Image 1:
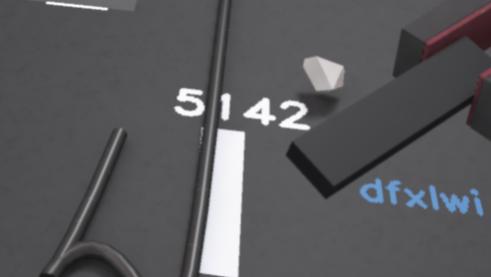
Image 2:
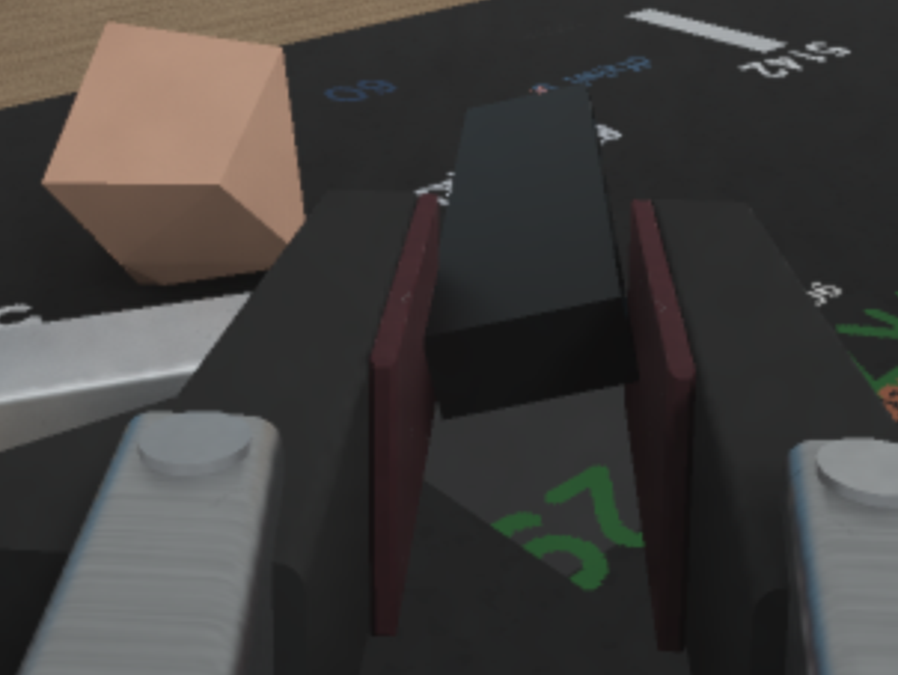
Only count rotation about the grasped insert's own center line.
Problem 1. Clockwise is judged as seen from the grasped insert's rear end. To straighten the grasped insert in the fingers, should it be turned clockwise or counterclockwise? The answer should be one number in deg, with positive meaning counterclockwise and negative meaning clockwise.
-14
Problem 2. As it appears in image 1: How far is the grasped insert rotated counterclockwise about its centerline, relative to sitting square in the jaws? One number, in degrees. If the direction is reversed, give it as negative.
-14
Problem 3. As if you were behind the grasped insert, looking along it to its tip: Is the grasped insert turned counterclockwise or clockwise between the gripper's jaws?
counterclockwise
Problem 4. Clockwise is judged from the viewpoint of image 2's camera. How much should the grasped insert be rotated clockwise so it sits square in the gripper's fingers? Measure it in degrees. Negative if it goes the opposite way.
14
